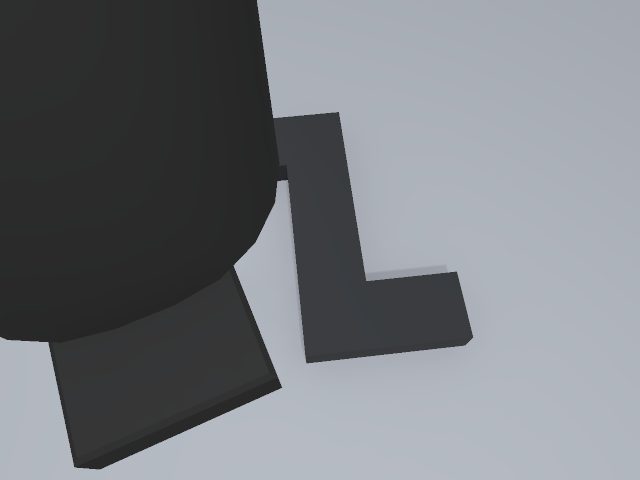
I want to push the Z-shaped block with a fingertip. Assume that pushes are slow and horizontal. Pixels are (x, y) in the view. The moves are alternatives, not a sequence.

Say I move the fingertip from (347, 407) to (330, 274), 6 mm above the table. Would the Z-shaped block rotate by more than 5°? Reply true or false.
false

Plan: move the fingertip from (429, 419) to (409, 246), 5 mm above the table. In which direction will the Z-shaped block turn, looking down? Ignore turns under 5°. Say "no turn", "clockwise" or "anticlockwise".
anticlockwise

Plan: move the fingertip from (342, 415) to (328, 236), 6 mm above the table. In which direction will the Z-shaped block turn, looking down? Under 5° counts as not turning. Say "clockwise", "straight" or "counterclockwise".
straight

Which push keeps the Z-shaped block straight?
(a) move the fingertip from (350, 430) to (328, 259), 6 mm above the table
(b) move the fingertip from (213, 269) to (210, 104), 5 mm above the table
(a)

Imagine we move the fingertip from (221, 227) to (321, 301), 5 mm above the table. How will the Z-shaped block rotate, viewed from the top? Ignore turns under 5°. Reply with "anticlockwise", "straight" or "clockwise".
anticlockwise

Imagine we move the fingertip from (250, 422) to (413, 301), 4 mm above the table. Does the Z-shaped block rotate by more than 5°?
Yes.

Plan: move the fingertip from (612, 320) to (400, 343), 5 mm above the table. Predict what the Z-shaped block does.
It slides, and turns clockwise by about 15° (seen from above).

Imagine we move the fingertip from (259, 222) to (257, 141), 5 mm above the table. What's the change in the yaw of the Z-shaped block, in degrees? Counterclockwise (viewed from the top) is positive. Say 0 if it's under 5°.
-11

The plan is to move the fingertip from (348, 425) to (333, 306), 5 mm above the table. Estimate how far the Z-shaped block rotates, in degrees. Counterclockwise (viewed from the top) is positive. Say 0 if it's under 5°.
0

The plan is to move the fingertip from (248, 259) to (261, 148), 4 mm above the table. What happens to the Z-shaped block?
It slides, and turns clockwise by about 10° (seen from above).
